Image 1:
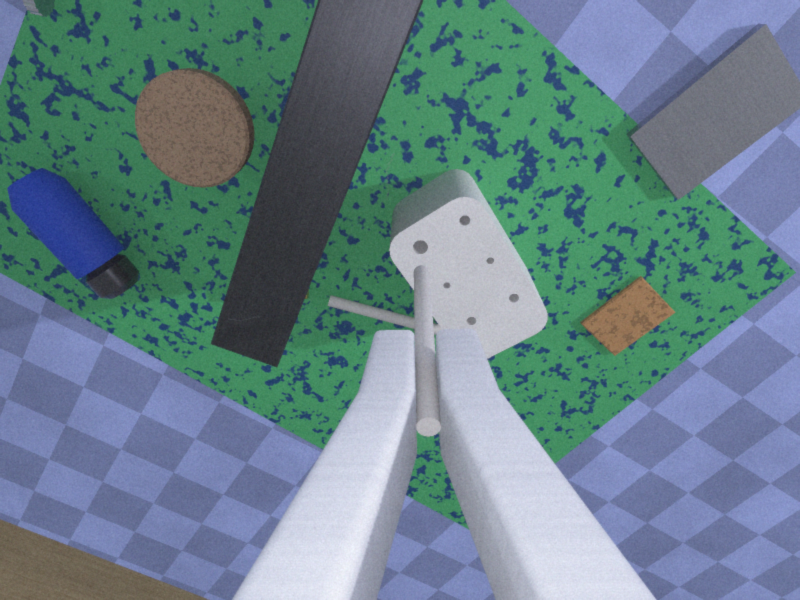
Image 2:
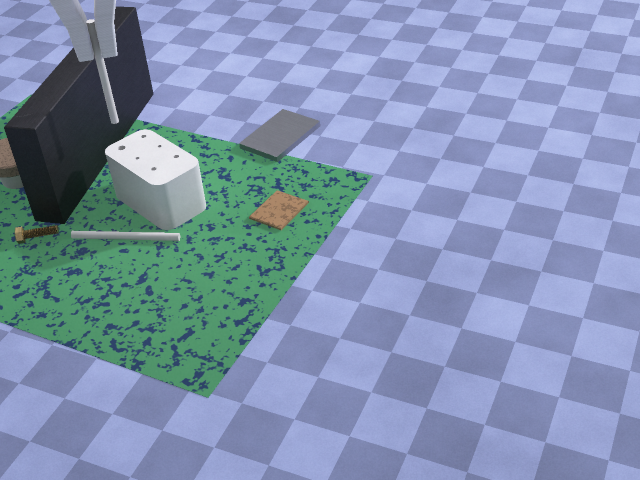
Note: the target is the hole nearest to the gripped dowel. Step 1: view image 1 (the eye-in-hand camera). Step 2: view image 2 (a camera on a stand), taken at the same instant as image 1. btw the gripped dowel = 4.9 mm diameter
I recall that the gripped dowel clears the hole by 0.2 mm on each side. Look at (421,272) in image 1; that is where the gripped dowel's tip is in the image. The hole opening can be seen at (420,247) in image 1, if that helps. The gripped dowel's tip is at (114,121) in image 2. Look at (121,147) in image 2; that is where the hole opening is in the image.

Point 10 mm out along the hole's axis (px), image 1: (420,258)
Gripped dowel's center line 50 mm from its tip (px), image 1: (425,365)
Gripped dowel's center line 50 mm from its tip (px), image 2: (97,52)
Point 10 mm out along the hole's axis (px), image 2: (118,135)
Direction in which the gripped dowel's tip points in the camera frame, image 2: [0.06, 0.76, 0.65]
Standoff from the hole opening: 20.4 mm
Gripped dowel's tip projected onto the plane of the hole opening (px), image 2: (121,147)
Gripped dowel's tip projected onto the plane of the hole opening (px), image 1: (420,247)
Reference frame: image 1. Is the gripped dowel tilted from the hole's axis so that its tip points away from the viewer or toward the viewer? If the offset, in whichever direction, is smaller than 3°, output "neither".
neither
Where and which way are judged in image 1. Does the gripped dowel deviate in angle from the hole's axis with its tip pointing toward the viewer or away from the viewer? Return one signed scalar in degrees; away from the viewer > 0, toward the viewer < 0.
-0.3
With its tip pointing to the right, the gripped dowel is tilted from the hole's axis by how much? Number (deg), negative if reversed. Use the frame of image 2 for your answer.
0.2
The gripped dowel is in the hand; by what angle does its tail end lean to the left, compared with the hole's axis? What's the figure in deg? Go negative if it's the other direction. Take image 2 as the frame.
0.2
